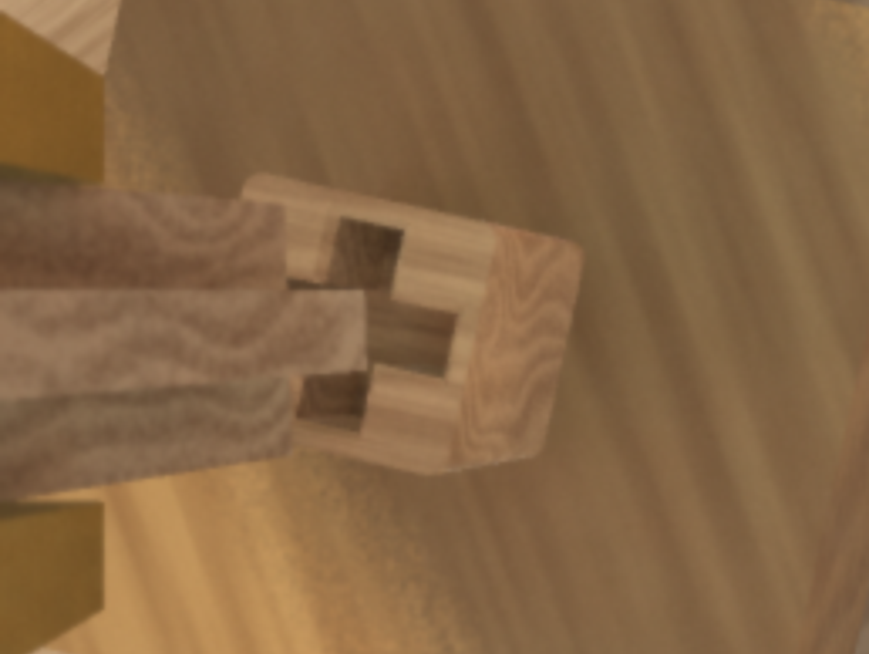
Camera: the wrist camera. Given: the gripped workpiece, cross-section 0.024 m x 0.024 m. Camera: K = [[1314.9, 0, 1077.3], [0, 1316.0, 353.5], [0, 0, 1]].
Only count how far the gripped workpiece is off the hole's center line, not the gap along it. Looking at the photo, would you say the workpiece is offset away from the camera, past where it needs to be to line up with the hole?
No

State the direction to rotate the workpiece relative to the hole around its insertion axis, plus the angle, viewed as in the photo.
clockwise, 12.4°

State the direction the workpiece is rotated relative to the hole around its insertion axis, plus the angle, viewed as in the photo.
counterclockwise, 12.4°

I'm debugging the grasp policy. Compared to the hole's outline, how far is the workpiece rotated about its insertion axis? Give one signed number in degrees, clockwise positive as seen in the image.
-12.4°

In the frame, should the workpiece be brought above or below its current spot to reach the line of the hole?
Above

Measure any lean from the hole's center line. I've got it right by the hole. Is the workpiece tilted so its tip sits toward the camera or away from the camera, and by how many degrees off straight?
Tip toward the camera, 9.4°

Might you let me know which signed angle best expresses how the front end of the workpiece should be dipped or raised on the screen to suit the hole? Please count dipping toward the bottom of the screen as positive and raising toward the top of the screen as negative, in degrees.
+3.0°

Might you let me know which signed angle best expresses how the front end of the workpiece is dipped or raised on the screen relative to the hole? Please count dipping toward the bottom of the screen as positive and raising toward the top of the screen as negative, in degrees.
-3.0°

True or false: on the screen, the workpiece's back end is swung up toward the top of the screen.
False
